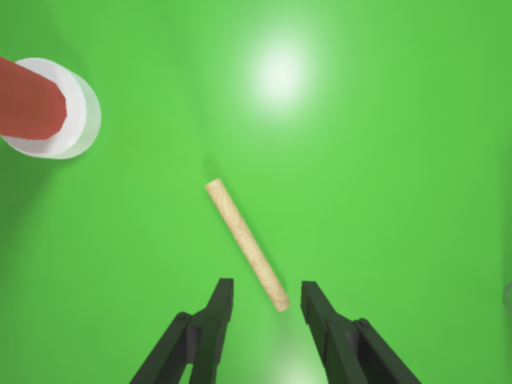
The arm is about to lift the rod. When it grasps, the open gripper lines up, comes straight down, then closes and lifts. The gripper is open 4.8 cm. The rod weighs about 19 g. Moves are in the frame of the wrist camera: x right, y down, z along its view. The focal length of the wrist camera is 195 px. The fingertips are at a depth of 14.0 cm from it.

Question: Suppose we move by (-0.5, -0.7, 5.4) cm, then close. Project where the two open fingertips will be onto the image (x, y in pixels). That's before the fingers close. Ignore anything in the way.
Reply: (234, 256) and (283, 258)

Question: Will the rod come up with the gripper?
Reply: No.

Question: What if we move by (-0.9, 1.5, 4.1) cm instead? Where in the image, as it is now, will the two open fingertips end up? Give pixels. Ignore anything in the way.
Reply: (229, 284) and (281, 286)

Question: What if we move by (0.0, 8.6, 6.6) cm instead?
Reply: (240, 341) and (286, 343)

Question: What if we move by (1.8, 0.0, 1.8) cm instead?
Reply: (259, 280) and (318, 282)

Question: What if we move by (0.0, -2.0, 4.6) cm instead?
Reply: (239, 246) and (289, 247)

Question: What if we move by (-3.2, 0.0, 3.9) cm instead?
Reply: (204, 269) and (256, 271)
